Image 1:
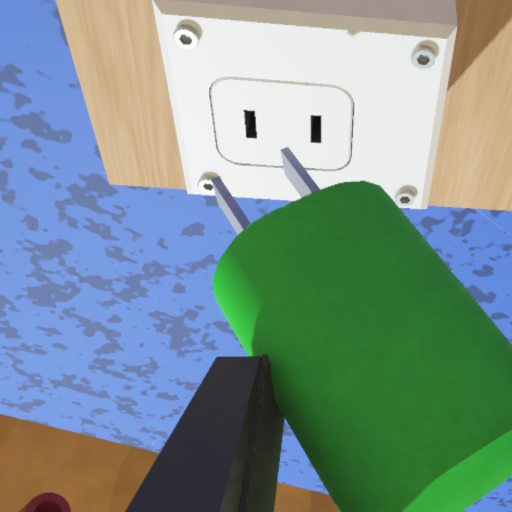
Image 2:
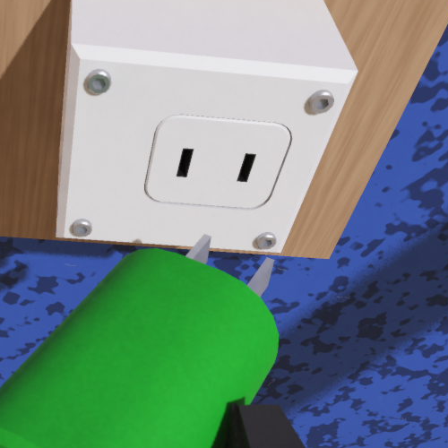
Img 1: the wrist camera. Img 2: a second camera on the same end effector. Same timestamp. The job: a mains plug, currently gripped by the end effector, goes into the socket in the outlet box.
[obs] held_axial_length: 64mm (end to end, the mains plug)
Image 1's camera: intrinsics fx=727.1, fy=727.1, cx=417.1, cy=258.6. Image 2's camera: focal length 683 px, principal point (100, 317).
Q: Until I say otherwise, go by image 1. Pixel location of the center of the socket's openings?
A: (283, 127)
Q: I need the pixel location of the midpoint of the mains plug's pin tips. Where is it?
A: (252, 173)
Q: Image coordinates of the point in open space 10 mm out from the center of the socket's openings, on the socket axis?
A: (277, 161)
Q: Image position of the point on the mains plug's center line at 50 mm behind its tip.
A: (411, 401)
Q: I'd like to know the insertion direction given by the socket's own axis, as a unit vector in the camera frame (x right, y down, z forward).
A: [-0.01, -0.76, 0.65]
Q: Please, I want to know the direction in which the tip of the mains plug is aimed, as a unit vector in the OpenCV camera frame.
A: [-0.55, -0.69, 0.47]
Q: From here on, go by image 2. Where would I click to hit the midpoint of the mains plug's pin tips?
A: (236, 258)
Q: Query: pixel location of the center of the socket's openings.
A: (215, 165)
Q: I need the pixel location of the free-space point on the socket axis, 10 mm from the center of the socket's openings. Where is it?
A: (222, 197)
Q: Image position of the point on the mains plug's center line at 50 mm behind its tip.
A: (97, 442)
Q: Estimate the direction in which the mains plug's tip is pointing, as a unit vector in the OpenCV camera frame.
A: [0.53, -0.59, 0.62]
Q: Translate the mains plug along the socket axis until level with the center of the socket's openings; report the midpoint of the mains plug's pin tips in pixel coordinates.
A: (222, 190)
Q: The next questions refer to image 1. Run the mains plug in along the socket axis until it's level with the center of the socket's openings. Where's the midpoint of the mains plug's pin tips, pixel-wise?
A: (266, 100)
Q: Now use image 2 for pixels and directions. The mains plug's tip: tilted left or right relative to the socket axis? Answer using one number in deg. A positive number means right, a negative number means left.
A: 29
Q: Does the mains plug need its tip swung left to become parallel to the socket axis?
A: Yes
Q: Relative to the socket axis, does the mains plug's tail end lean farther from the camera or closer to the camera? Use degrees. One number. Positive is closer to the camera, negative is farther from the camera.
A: 16
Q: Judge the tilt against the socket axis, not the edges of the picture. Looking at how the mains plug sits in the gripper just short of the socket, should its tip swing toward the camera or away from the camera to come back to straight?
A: Its tip should swing 16° toward the camera.
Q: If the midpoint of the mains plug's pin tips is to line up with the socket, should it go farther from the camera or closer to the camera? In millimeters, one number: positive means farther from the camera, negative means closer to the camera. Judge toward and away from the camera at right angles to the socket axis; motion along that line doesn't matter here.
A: -6.8
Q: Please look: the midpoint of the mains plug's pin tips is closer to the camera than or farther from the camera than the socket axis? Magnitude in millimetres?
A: Farther, 6.8 mm
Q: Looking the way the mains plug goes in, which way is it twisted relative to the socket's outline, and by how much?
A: Counterclockwise, 6°
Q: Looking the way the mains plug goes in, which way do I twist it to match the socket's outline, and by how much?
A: Clockwise, 6°
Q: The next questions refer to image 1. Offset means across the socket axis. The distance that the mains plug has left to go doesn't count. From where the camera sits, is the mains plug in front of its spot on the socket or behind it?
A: in front
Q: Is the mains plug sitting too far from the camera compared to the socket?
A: No
